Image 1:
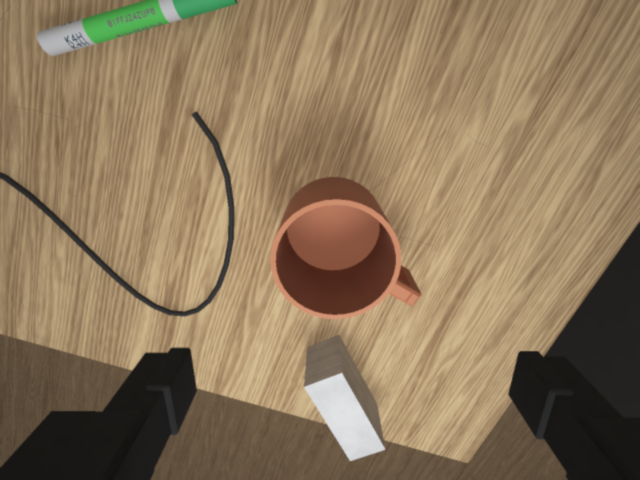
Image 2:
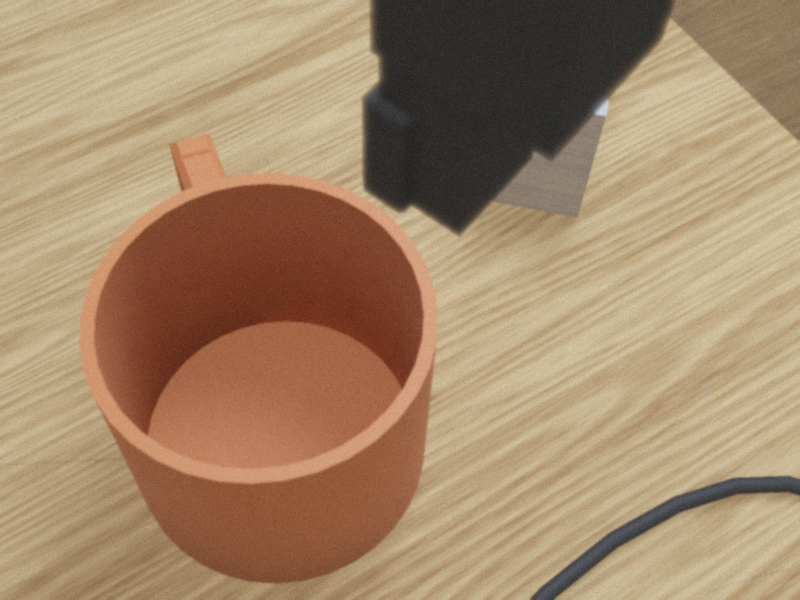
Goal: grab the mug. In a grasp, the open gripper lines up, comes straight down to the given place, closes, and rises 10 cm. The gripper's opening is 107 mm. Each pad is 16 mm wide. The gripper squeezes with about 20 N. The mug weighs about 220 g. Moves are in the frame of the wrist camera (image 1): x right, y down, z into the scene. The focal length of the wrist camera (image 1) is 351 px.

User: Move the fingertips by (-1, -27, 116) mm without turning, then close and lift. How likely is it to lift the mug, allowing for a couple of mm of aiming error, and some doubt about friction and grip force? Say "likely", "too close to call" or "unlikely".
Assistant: too close to call
